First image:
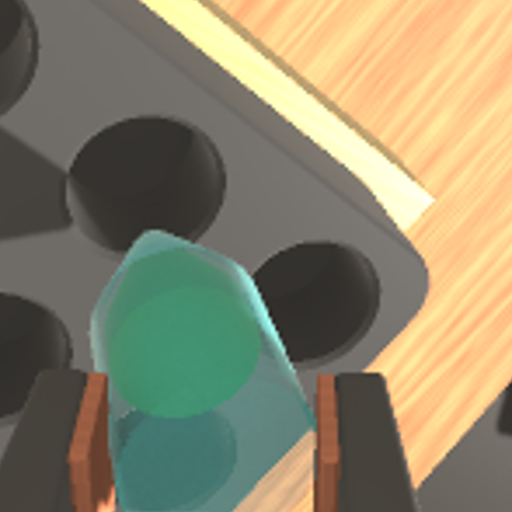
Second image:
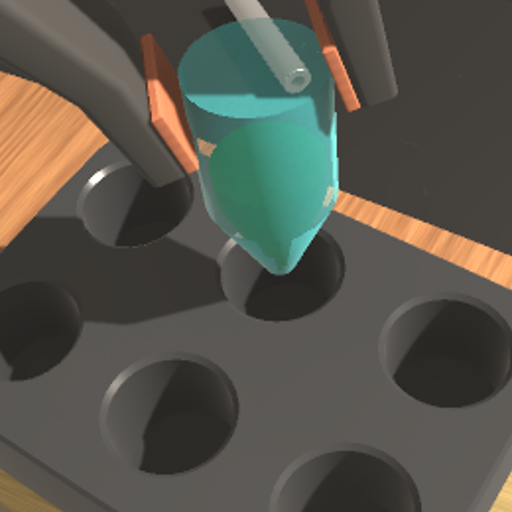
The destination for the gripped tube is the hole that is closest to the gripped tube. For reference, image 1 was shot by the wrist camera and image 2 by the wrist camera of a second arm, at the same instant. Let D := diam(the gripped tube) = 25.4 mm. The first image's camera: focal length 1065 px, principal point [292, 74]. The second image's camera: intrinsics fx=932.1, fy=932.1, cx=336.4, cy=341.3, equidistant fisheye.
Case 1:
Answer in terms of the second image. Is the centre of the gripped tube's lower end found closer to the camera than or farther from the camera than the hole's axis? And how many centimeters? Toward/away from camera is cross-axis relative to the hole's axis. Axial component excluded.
closer, 0.58 cm
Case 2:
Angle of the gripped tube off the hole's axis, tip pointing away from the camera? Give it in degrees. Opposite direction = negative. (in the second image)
0
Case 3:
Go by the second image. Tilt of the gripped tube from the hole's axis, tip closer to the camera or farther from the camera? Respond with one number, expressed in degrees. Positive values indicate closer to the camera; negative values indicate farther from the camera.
0
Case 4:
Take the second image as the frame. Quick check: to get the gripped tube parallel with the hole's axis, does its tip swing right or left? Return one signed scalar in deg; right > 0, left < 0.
0
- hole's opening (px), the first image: [144, 190]
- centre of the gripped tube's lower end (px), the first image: [153, 247]
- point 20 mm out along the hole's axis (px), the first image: [163, 247]
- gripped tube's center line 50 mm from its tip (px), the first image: [215, 446]
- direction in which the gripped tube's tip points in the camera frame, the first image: [-0.27, -0.35, 0.90]
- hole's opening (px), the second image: [279, 268]
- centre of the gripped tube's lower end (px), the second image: [280, 262]
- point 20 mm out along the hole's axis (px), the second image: [271, 209]
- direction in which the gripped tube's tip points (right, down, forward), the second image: [0.03, 0.53, 0.84]
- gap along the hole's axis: 0.96 cm
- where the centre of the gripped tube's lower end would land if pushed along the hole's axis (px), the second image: [283, 289]
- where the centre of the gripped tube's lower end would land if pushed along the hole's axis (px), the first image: [144, 219]
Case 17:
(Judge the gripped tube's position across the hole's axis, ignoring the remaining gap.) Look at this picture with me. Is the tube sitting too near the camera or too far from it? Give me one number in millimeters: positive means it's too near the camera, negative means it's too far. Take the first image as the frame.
-5.6 mm
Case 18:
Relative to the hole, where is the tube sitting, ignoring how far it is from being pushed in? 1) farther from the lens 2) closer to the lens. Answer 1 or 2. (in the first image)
1
